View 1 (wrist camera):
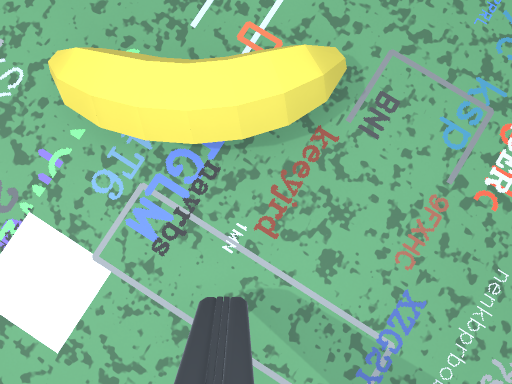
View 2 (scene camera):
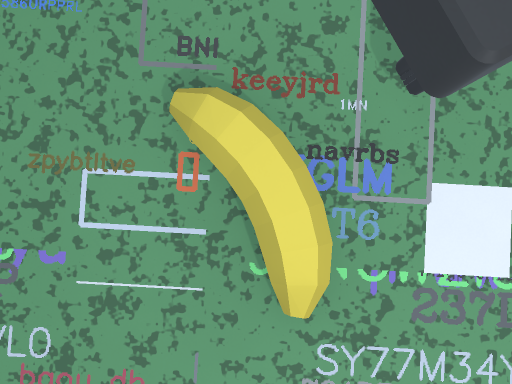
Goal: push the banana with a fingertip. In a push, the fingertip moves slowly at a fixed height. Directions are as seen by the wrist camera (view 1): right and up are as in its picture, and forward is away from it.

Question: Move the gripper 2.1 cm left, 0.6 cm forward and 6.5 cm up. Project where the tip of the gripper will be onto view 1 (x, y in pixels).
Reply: [158, 86]

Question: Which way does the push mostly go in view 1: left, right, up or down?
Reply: up

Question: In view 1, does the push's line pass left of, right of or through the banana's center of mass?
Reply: Left of it

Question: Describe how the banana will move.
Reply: It slides, and turns clockwise by about 20° (seen from above).
